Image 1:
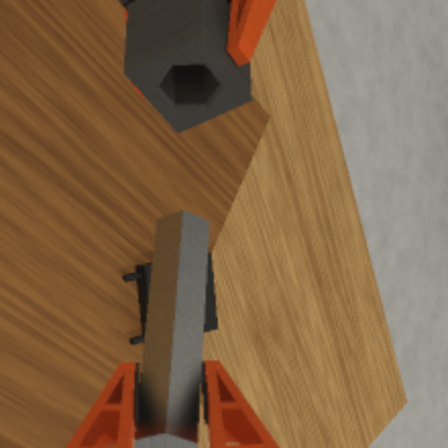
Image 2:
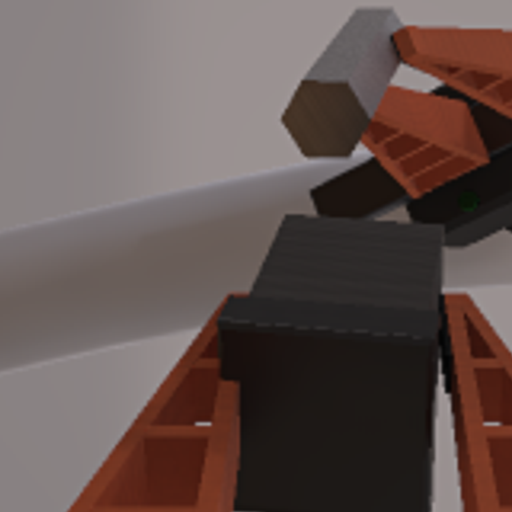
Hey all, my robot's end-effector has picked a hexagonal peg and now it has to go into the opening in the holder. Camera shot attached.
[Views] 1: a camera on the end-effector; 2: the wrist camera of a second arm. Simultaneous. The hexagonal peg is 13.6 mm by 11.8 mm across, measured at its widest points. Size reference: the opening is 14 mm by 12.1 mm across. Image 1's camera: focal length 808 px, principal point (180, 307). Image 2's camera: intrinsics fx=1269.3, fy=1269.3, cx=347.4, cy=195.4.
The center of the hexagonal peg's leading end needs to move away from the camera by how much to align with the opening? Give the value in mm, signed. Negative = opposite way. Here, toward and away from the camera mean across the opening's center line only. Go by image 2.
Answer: 9.4
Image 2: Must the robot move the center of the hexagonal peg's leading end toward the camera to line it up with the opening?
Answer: no
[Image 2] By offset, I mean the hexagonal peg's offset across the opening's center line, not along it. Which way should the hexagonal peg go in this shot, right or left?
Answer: It should go right.
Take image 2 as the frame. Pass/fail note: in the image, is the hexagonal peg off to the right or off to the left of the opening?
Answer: Off to the left
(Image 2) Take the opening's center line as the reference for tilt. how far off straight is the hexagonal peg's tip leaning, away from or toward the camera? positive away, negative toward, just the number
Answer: -6°
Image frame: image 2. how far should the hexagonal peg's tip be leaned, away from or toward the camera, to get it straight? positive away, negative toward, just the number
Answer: +6°
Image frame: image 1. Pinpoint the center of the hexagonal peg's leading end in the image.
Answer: (183, 230)
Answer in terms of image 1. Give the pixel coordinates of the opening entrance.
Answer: (189, 87)
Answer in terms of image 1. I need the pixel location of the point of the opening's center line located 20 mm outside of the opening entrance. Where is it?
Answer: (189, 154)
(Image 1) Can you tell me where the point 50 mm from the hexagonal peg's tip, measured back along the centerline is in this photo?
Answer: (167, 427)
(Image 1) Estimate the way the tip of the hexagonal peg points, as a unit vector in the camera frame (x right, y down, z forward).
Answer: [0.06, -0.81, 0.59]
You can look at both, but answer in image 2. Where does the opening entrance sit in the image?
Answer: (363, 296)
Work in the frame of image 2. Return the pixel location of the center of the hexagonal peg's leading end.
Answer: (325, 119)
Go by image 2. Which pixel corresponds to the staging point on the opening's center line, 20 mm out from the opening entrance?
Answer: (383, 228)
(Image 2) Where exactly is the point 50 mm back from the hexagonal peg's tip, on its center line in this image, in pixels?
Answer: (371, 45)
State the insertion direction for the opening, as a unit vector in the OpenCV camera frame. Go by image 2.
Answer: [-0.15, 0.42, -0.89]
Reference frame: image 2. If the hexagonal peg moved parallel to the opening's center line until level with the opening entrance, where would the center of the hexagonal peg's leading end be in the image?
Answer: (288, 201)
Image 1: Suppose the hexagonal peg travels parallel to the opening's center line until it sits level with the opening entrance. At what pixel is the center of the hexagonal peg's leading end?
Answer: (183, 137)
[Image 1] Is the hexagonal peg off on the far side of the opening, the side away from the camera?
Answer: Yes
